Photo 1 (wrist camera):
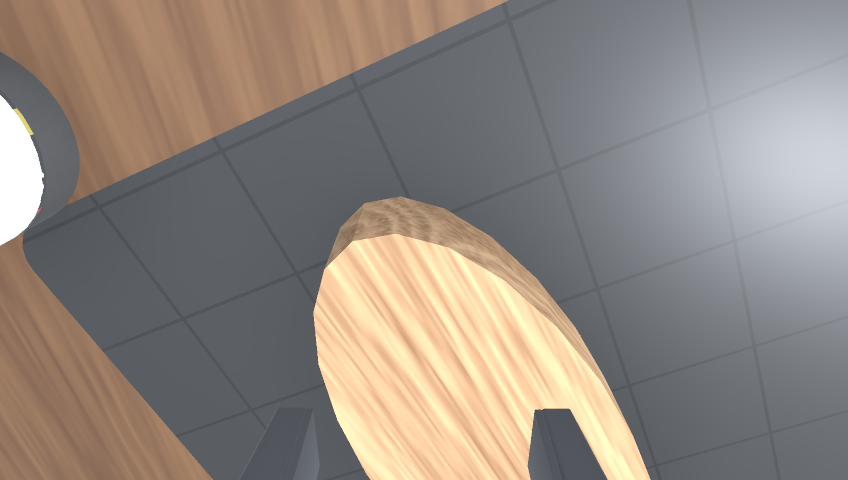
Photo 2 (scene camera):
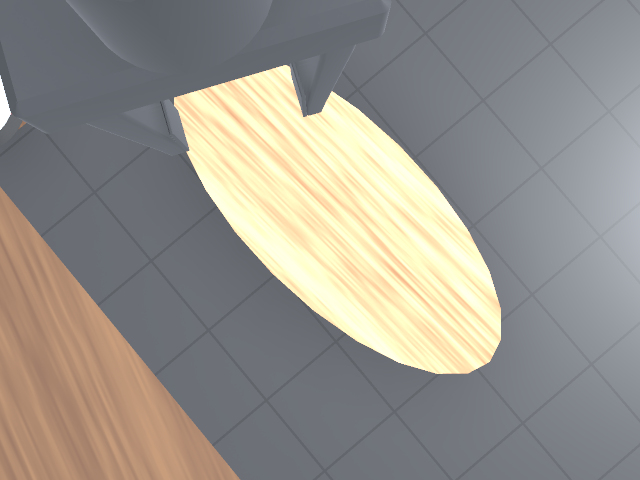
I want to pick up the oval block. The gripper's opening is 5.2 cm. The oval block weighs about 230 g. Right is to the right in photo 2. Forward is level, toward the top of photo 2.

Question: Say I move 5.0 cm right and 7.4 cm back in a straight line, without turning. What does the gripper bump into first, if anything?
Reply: Nothing
